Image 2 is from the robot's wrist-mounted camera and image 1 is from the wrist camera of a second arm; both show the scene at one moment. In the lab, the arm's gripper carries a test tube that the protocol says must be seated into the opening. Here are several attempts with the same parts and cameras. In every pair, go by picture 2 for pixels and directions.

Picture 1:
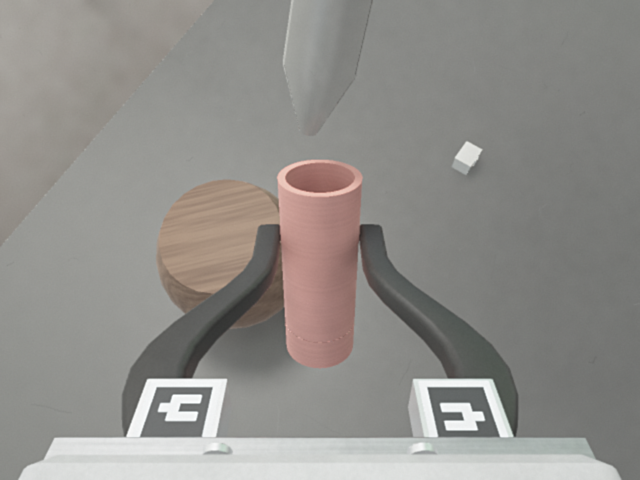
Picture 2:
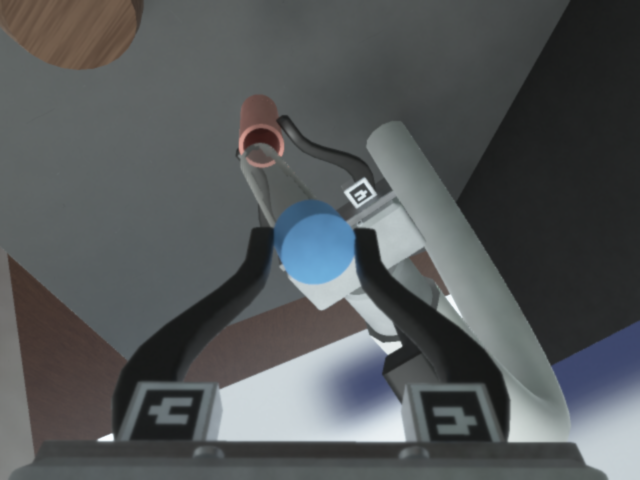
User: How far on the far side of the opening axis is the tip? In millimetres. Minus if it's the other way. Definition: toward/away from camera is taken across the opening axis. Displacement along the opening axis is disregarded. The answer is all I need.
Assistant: 0
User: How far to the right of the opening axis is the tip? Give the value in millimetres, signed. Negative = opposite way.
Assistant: -4
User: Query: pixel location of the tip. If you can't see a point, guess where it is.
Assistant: (254, 154)
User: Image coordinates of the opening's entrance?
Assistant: (261, 146)
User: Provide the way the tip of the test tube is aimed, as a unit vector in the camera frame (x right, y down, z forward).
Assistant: [-0.29, -0.40, 0.87]

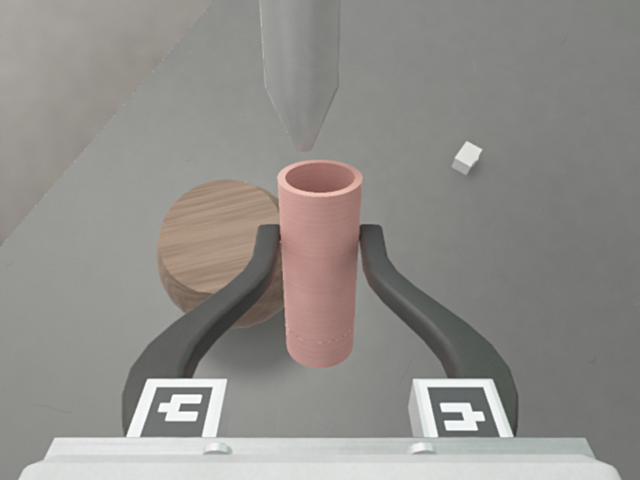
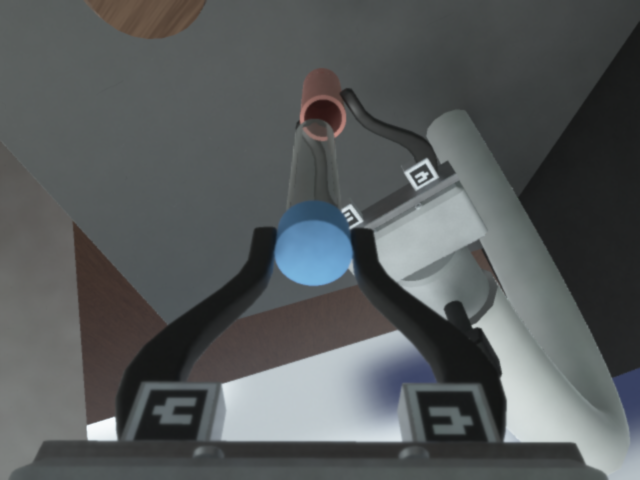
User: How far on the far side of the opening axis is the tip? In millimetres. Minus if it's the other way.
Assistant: 2
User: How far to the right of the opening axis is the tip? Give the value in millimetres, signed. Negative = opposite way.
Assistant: -5
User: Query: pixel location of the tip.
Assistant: (314, 127)
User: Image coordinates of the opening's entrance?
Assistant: (323, 118)
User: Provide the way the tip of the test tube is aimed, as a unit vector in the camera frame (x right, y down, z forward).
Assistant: [-0.01, -0.52, 0.85]
